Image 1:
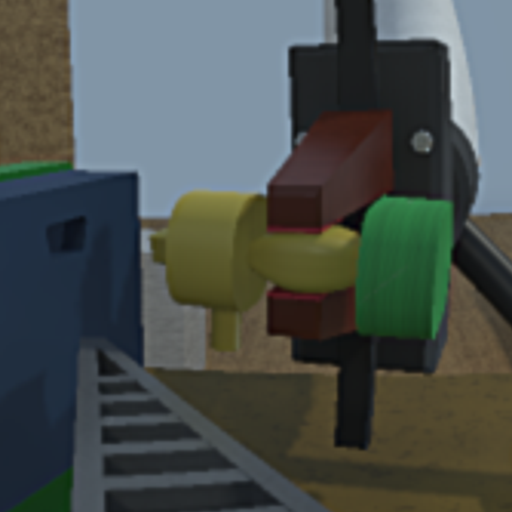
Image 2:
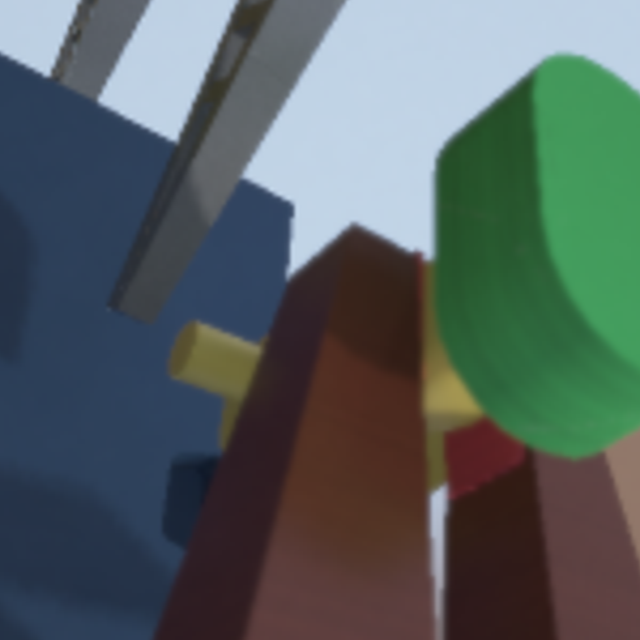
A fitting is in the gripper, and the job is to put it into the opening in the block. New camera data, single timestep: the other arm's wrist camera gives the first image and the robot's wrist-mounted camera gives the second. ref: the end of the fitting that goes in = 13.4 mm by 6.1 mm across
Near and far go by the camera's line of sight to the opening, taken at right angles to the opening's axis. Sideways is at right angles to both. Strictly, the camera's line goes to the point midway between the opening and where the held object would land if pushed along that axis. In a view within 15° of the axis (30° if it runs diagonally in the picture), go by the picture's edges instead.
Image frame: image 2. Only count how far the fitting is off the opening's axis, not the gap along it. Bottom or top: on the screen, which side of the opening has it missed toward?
bottom
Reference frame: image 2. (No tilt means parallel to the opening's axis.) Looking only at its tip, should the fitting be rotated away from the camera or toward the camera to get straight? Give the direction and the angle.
Toward the camera, 2°
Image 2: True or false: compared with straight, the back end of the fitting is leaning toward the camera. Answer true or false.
true
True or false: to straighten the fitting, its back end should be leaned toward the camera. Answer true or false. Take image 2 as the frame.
false
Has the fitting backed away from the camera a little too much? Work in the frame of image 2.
No
